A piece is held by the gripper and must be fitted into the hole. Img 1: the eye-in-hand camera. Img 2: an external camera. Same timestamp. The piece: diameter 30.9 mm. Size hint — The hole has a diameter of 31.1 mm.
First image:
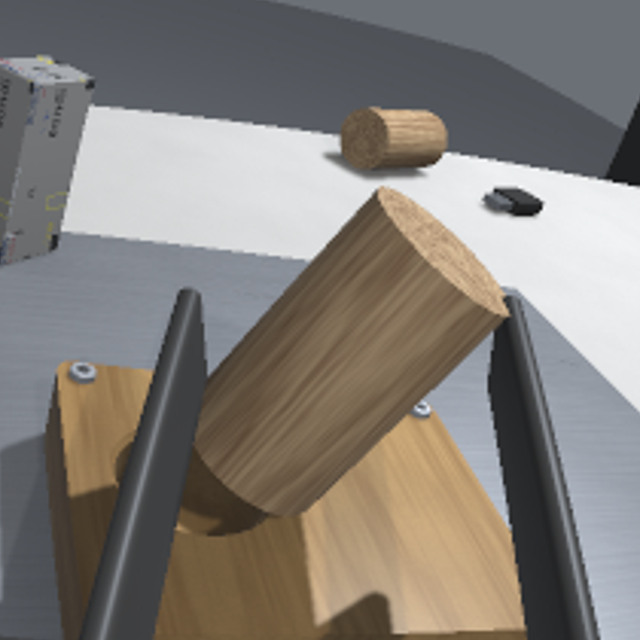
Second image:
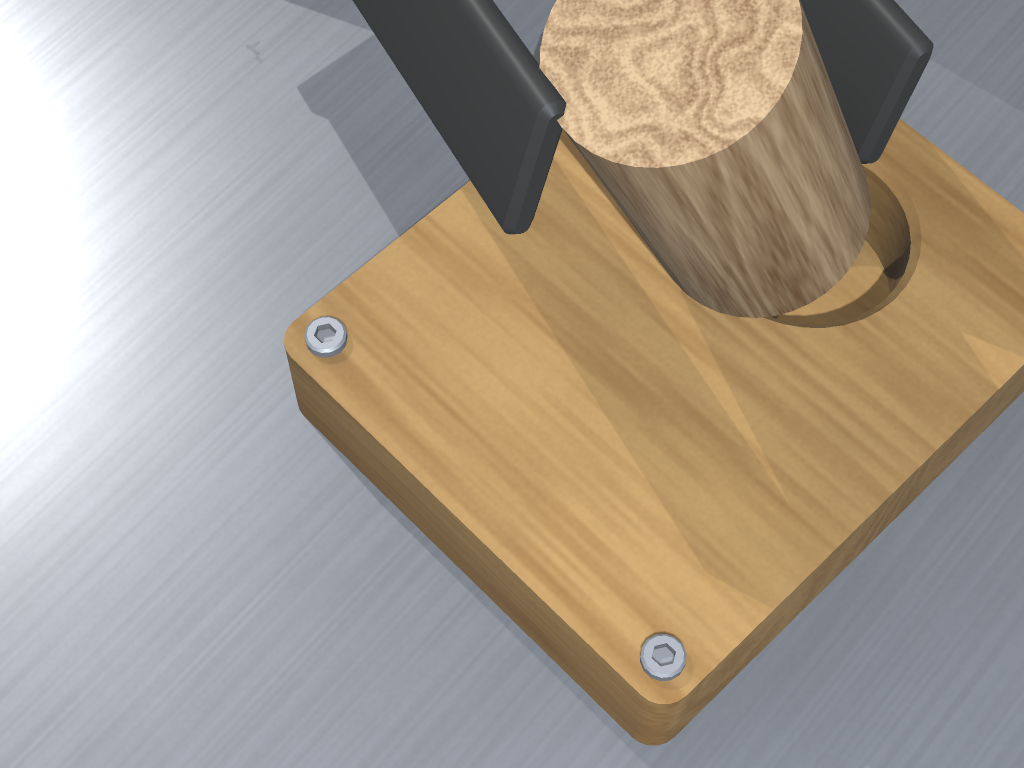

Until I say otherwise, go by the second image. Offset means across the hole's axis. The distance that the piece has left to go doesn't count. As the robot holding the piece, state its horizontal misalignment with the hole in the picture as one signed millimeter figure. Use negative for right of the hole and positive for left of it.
+7 mm
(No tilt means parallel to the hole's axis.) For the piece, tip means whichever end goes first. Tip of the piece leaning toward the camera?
No
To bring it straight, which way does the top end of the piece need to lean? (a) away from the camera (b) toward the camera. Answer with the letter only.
a
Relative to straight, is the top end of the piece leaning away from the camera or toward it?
It leans 15 degrees toward the camera.
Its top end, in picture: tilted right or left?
left
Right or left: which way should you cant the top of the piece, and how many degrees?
Right, 16 degrees
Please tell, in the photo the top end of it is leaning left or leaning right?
left
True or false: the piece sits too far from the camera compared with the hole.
False
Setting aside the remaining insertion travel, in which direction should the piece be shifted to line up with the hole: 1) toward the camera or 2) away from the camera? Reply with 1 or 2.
2
